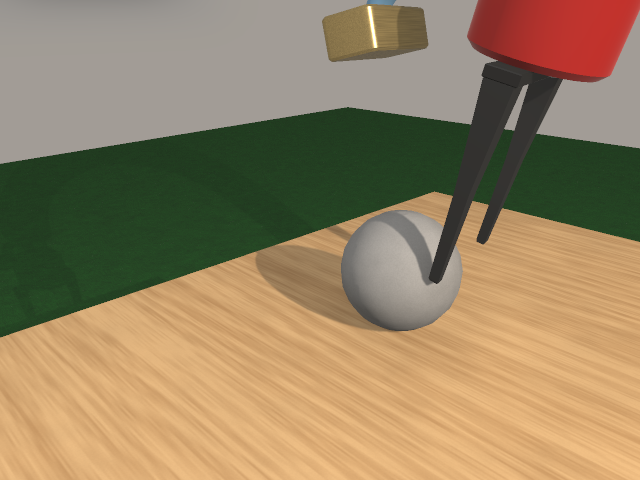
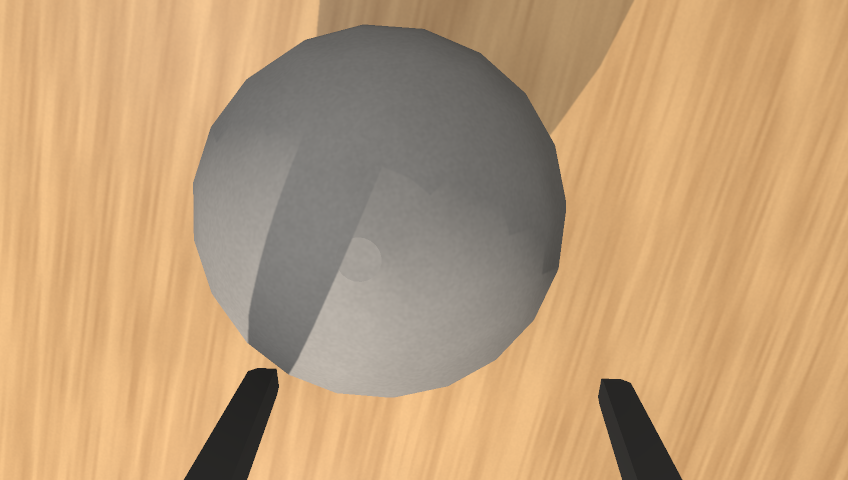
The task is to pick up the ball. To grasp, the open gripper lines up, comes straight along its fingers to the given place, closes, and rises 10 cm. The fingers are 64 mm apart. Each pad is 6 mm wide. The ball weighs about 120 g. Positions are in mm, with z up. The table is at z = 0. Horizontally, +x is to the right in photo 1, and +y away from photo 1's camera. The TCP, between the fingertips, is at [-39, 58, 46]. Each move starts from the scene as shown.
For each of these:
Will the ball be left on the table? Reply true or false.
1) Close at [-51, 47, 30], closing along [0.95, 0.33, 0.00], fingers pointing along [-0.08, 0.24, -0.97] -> true
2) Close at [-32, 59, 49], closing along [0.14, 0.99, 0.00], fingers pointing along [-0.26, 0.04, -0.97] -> true
